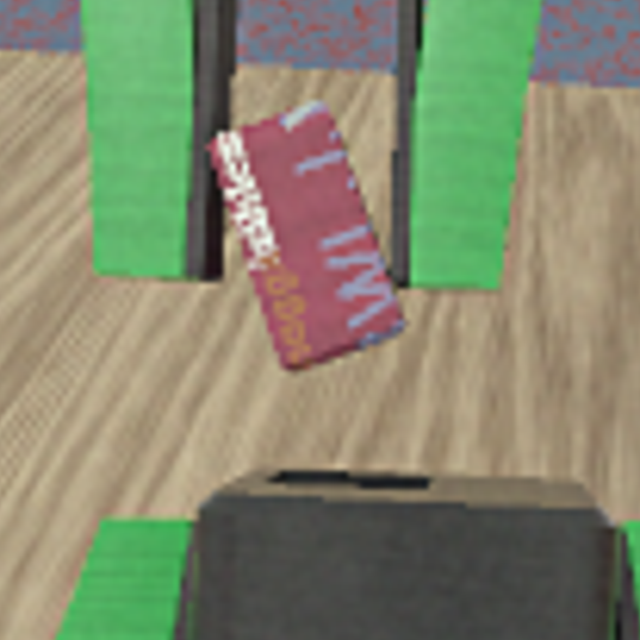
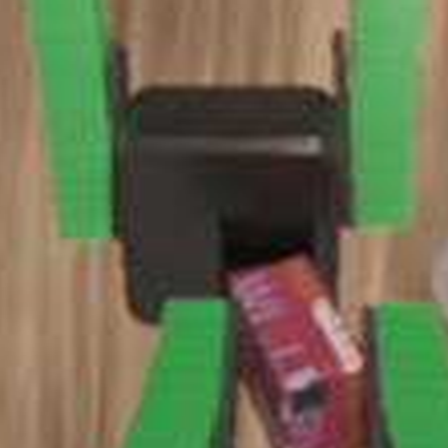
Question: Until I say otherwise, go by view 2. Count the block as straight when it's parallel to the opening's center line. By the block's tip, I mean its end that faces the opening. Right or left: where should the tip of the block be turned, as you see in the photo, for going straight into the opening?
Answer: right
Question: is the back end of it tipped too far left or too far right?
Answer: right
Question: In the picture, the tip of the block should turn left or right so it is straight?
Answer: right
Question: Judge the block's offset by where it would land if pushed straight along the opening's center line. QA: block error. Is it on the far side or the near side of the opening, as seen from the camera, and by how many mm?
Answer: Near side, 2.1 mm
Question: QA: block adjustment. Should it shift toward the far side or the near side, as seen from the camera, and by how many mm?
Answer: Far side, 2.1 mm
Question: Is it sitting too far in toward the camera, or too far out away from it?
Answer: Too far in toward the camera
